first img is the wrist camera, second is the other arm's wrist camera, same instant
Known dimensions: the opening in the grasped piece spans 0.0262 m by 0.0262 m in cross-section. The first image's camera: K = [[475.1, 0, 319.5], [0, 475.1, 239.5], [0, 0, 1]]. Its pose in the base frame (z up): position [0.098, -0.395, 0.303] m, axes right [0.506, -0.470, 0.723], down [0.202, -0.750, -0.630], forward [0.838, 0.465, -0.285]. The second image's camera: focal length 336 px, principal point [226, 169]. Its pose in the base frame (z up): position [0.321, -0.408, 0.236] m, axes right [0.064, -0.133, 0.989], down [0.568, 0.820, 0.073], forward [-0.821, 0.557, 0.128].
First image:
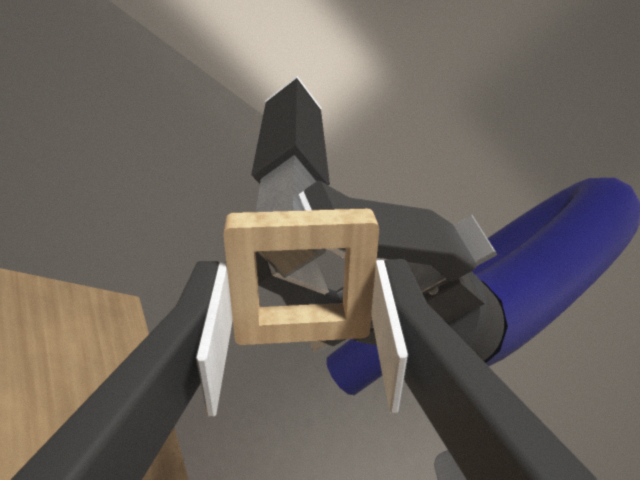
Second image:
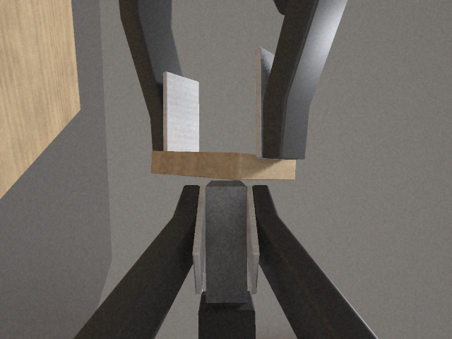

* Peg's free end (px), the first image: [288, 252]
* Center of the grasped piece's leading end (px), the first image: [301, 271]
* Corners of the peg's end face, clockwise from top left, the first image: [259, 249], [291, 228], [316, 255], [285, 275]
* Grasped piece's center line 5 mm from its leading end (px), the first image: [302, 281]
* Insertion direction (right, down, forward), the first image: [-0.04, -0.55, 0.84]
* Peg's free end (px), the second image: [225, 180]
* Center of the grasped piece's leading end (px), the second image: [224, 176]
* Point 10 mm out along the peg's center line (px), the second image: [225, 156]
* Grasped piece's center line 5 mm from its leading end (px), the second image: [225, 163]
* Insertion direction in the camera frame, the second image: [0.01, 1.00, -0.01]
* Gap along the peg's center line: 2 mm
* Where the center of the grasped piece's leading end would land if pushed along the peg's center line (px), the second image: [224, 181]
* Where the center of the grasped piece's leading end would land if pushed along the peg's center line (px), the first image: [301, 267]
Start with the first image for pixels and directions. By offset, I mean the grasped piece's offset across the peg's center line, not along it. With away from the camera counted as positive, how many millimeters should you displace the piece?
-5 mm
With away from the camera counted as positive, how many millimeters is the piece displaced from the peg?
5 mm
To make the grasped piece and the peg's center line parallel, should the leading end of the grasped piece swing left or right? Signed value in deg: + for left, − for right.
-3
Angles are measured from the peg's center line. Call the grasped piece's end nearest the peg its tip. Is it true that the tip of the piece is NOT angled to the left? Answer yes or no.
no
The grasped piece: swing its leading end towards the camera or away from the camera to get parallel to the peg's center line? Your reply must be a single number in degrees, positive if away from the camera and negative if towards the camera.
-1
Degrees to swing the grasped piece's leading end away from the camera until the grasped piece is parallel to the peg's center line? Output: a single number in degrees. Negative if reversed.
-1
